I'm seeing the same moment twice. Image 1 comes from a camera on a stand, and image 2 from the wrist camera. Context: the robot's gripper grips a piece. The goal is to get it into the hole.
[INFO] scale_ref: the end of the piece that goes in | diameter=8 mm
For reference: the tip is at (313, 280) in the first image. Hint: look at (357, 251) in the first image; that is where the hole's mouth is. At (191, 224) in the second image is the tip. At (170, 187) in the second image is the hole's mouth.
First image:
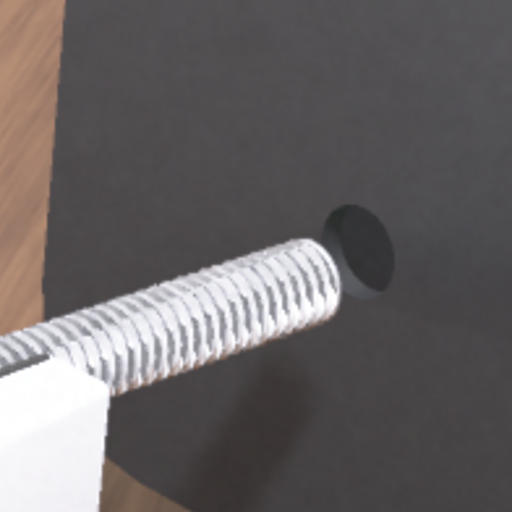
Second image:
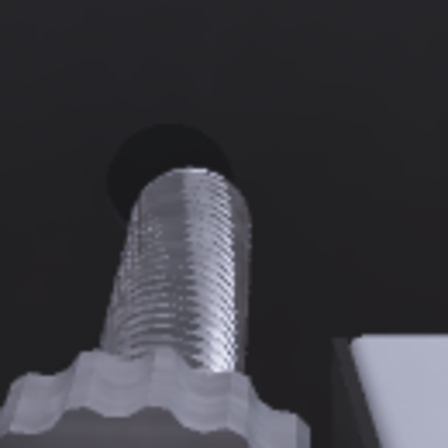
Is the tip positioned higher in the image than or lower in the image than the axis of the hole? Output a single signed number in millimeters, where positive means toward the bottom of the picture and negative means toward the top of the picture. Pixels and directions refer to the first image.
1.0
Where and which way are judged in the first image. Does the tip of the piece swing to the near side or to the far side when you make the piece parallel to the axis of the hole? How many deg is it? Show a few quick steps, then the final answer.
If it were straight, the piece would be seen about 44° from end-on
It's seen about 50° from end-on
Its tail end leans 50 - 44 = 6° to the far side, so its tip points to the near side
Final answer: 6° to the far side
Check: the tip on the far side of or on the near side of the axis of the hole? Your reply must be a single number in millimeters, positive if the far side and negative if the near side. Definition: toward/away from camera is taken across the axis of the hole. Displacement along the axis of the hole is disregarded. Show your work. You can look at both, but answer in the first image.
The first image: tip at (313, 280), hole at (357, 251)
The second image: tip at (191, 224), hole at (170, 187)
Let g be the gap along the axis, d the offset away from the first image's camera, and s the offset downward in the first image
s ≈ 1.0 mm
In the first image it looks 4.6 mm out along the axis: 0.69 g + 0.73 d = 4.6
In the second image it looks 1.2 mm across the axis (right is positive): -0.85 d + 0.53 s = 1.2
Solving: g = 7.5 mm, d = -0.8 mm
Final answer: -0.8
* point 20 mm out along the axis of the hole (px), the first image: (208, 306)
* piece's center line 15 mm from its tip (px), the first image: (188, 322)
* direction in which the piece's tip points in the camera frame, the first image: [0.72, -0.32, 0.62]
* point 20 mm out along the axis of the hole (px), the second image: (178, 280)
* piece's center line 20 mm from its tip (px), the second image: (174, 342)
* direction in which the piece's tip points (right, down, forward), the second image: [0.12, -0.10, 0.99]
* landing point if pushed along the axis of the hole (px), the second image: (187, 192)
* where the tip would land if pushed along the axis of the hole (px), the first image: (366, 260)
